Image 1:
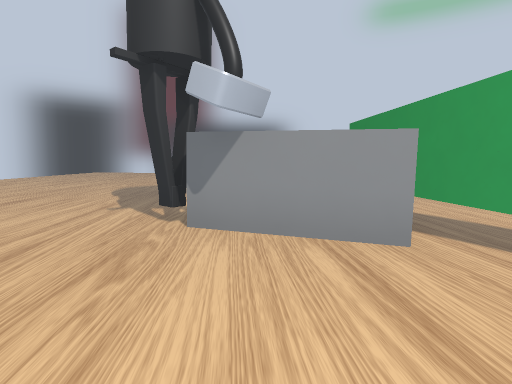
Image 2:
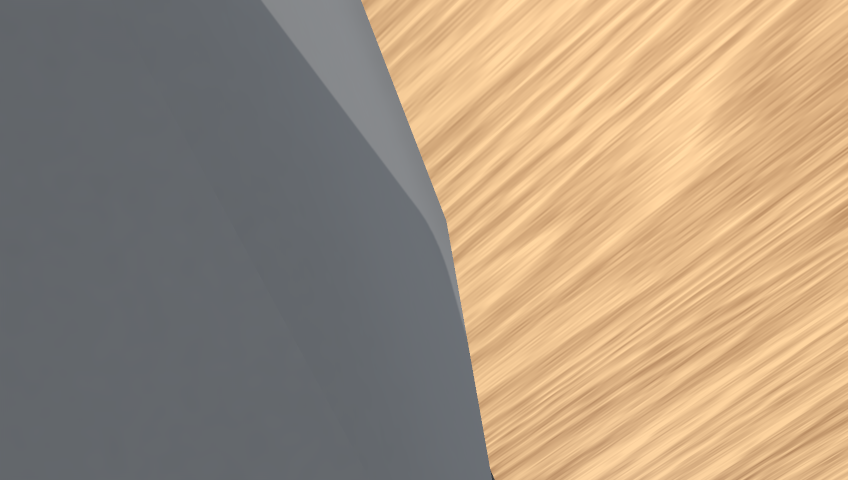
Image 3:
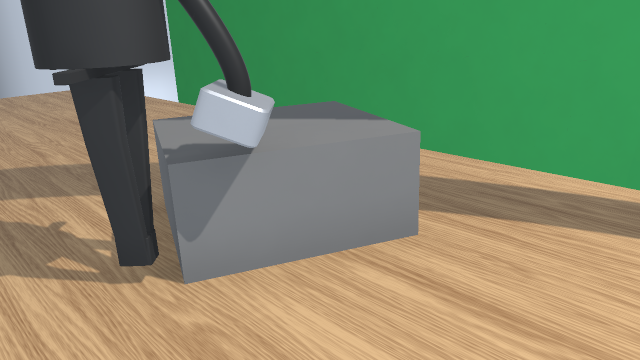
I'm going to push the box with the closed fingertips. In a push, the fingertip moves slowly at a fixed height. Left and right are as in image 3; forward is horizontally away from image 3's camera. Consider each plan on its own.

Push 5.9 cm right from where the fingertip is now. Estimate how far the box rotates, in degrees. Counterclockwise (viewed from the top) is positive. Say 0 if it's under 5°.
18

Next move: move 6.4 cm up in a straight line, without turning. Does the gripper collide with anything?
No

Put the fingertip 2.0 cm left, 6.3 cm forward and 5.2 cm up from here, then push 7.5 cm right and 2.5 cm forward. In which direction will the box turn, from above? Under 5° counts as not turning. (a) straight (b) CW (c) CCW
a

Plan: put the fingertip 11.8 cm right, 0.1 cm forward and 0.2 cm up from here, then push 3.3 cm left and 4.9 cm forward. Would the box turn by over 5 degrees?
Yes

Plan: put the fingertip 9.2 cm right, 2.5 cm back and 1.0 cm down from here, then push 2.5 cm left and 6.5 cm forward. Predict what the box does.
It slides, and turns clockwise by about 15° (seen from above).

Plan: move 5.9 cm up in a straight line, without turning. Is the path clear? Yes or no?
Yes
